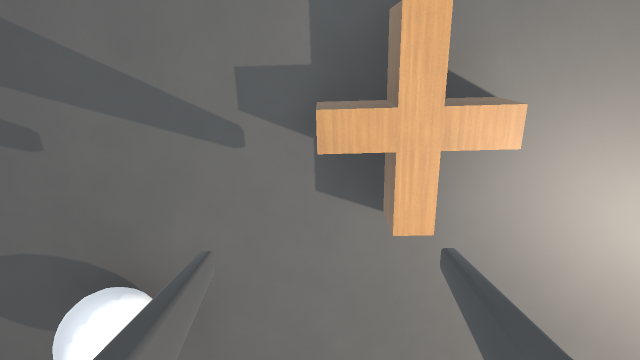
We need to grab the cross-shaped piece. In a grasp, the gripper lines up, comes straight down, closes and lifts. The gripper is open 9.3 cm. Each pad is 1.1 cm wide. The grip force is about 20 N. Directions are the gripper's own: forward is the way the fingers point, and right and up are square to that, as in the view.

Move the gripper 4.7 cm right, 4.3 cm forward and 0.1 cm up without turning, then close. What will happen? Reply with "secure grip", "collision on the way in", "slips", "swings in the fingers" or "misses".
secure grip

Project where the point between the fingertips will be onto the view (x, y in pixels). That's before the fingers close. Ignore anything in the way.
[415, 212]
